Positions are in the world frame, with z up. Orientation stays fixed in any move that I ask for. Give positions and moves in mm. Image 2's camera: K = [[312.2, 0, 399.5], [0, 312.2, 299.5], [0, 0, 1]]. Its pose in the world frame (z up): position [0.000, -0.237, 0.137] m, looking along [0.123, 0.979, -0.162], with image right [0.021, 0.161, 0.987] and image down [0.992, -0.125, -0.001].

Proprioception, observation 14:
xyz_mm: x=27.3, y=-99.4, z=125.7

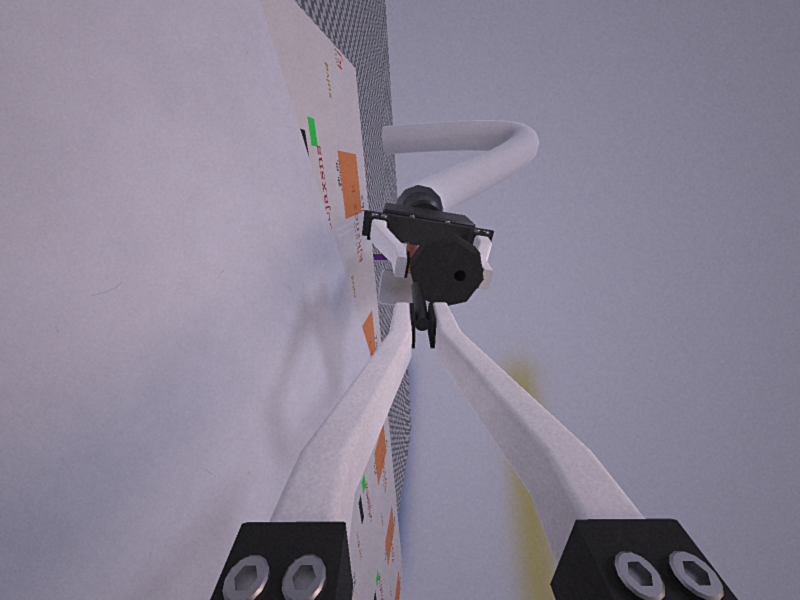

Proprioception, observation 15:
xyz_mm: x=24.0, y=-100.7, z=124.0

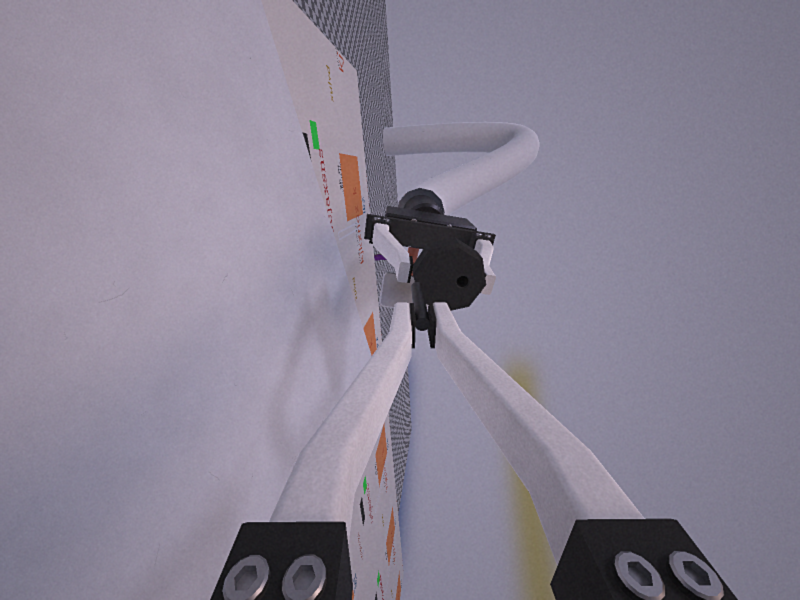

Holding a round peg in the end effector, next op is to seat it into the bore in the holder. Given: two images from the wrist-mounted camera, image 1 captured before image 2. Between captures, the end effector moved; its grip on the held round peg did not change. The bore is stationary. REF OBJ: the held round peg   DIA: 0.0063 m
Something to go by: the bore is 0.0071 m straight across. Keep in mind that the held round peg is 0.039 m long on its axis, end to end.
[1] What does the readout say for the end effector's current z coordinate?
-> 124.0
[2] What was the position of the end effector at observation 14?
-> x=27.3, y=-99.4, z=125.7
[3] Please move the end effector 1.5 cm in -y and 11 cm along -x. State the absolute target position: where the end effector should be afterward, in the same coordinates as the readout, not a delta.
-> x=-86.0, y=-115.7, z=124.0
